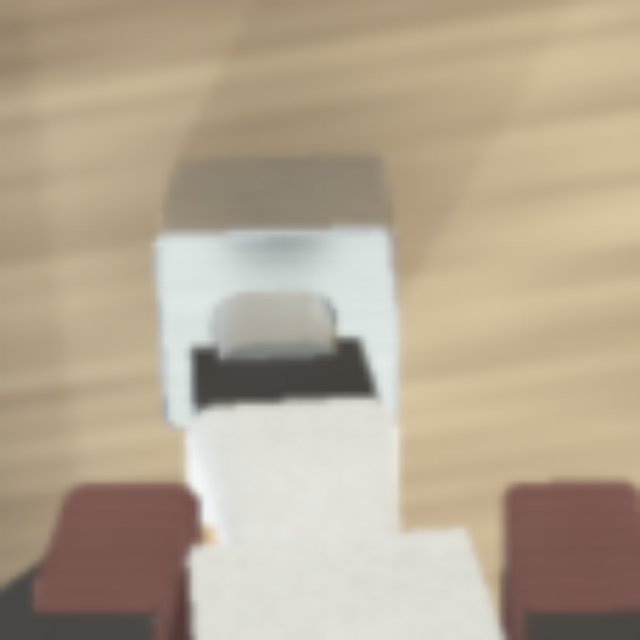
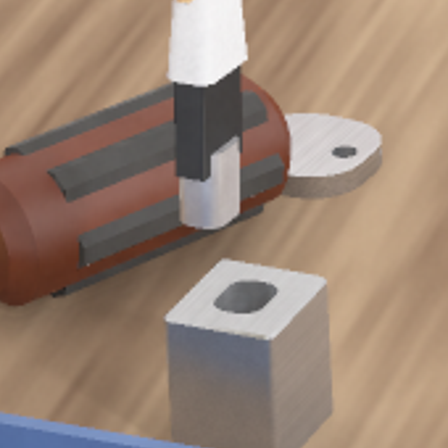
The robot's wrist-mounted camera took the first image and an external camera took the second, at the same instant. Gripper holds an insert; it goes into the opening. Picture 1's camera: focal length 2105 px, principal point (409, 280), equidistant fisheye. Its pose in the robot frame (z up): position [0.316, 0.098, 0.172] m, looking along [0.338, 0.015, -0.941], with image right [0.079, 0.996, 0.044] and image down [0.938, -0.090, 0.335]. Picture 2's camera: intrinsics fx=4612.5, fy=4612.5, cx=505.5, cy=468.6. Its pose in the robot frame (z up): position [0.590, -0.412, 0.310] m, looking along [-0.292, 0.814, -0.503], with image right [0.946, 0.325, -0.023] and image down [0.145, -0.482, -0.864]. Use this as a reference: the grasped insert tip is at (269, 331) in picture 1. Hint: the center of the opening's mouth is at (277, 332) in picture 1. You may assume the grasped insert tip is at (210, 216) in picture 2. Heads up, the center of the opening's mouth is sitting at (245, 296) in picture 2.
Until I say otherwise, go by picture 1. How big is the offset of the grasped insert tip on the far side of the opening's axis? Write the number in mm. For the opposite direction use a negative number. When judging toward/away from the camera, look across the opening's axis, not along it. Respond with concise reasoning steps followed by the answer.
Picture 1: tip at (269, 331), opening at (277, 332)
Picture 2: tip at (210, 216), opening at (245, 296)
Let g be the gap along the axis, d the offset away from picture 1's camera, and s the offset to the right in picture 1
s ≈ -0.6 mm
In picture 1 it looks -0.1 mm out along the axis: 0.36 g + 0.93 d + 0.01 s = -0.1
In picture 2 it looks 10.9 mm out along the axis: 0.88 g - 0.24 d + 0.4 s = 10.9
Solving: g = 11.4 mm, d = -4.5 mm
Final answer: -4.5
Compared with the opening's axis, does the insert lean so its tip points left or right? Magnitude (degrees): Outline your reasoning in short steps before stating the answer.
Tip at (269, 331)
30 mm back along its center line: (304, 514)
If it were straight, that would be at (260, 515)
The difference has a component of 44.4 px right
At about 17.15 px/mm, that's 44.4 / 17.15 = 2.6 mm
Its tail end leans asin(2.6 / 30) = 5° that way, so its tip points left
Final answer: 5 deg left
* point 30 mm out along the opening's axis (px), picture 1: (271, 500)
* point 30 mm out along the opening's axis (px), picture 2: (234, 94)
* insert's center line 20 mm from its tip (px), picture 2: (207, 75)
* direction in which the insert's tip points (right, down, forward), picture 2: [-0.01, 0.90, 0.43]
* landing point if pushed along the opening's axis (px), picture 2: (214, 292)
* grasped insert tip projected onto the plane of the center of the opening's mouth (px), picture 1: (272, 278)
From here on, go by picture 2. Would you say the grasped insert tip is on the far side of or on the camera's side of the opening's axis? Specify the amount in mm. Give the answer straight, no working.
1.8 mm to the far side
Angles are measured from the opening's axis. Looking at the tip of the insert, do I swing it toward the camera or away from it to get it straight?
Away
